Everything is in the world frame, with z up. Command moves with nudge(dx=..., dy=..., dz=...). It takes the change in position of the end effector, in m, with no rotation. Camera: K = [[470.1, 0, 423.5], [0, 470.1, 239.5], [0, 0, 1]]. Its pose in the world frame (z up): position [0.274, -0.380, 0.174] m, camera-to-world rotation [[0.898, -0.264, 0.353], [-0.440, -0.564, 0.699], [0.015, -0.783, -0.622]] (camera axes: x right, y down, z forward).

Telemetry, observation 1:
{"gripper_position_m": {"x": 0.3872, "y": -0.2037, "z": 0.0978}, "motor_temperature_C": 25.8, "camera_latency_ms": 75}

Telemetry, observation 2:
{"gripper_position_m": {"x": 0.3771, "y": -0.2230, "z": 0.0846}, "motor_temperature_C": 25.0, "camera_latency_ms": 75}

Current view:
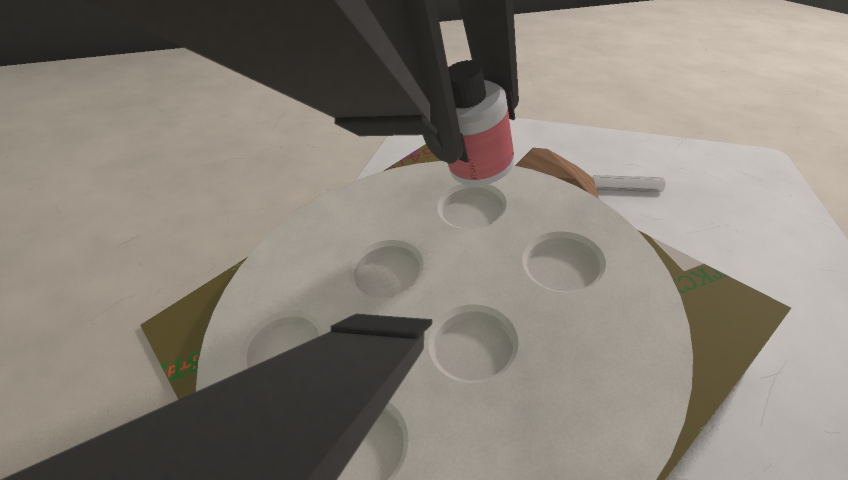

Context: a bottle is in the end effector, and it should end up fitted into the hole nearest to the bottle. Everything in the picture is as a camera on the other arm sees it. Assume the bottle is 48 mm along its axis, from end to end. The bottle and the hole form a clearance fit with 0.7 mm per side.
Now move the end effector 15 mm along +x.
nudge(dx=0.0150, dy=0.0000, dz=0.0000)

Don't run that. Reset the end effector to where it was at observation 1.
nudge(dx=0.0101, dy=0.0193, dz=0.0132)
